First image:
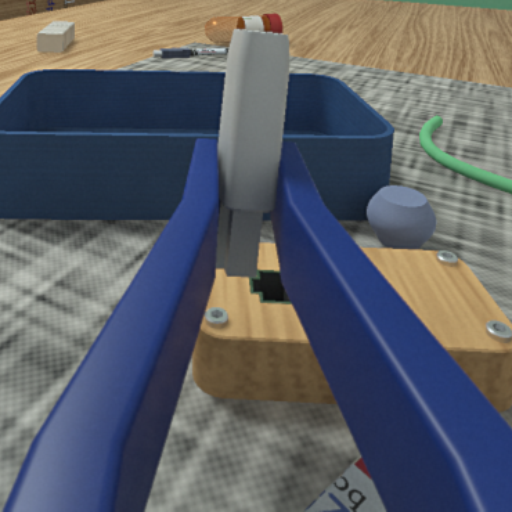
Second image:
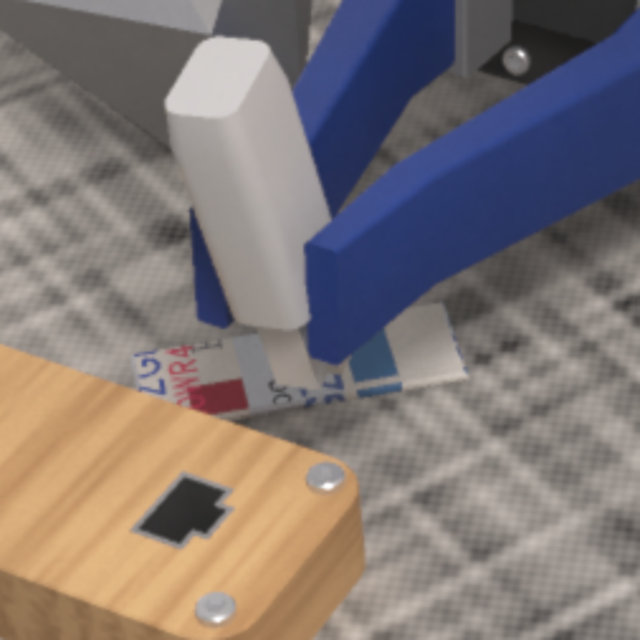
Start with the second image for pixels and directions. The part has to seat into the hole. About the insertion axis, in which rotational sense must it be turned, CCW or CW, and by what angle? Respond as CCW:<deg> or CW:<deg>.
CW:8
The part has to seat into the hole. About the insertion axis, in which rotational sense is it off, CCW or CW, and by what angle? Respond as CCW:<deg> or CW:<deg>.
CCW:8
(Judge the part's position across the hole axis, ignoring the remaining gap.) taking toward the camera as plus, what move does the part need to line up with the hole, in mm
+8.4 mm
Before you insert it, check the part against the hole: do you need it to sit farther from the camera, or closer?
Closer
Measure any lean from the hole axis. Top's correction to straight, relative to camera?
5° away from the camera.
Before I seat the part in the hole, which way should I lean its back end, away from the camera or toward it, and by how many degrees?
Away from the camera, by 5 degrees.
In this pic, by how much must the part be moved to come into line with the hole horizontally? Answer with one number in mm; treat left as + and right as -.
+21.3 mm
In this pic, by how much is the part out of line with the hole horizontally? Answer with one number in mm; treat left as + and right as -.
-21.3 mm
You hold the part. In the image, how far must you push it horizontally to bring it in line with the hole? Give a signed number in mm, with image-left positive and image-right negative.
+21.3 mm
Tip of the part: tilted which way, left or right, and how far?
9° to the right
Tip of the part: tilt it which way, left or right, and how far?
9° to the left
